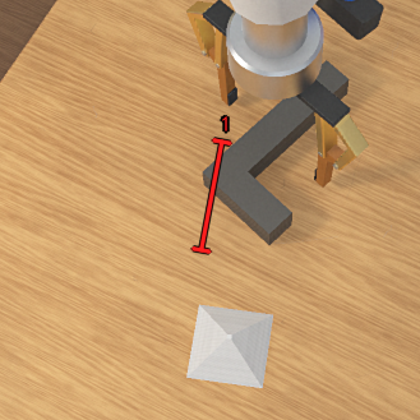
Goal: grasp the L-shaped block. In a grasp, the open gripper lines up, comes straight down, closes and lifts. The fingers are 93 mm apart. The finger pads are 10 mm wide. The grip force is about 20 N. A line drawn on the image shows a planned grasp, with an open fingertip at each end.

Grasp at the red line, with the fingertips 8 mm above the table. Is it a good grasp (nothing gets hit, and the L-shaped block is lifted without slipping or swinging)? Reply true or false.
false
